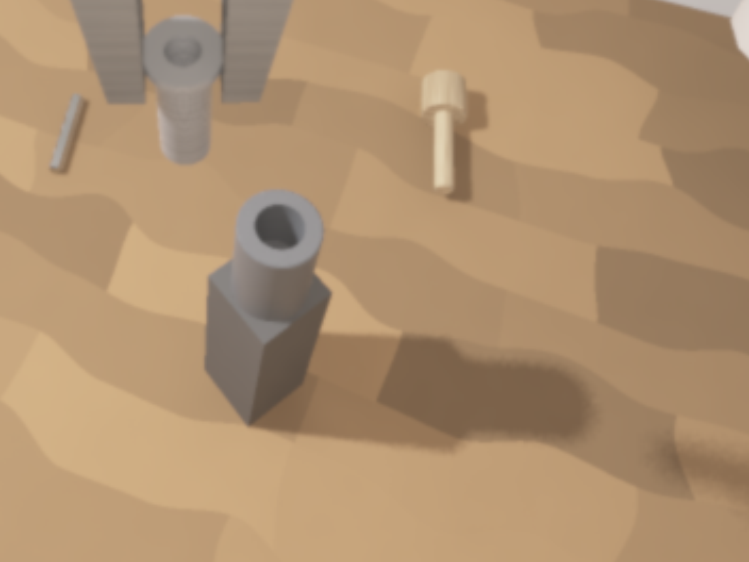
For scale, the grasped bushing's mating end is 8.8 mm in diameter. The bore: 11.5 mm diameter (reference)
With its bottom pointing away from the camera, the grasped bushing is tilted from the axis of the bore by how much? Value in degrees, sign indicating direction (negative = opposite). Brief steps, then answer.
If it were straight, the grasped bushing would be seen about 34° from end-on
It's seen about 25° from end-on
Its top leans 34 - 25 = 9° closer to the camera, so its bottom points farther from the camera
So: +9
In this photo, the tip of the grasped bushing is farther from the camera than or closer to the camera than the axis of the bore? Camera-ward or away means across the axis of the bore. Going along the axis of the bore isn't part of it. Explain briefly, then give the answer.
Bottom at (185, 142), bore at (279, 226)
Gap along the axis ≈ 47.7 mm
Pushed straight in, it lands at (187, 263)
Its miss has a component of 45.7 px closer to the camera
Scale that way ≈ 4.09 px/mm
Offset = 45.7 / 4.09 = 11.2 mm
So: Closer
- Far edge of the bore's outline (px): (281, 204)
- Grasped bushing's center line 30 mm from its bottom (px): (182, 51)
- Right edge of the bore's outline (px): (305, 229)
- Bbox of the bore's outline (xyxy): [254, 204, 305, 249]
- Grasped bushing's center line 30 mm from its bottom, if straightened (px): (184, 26)
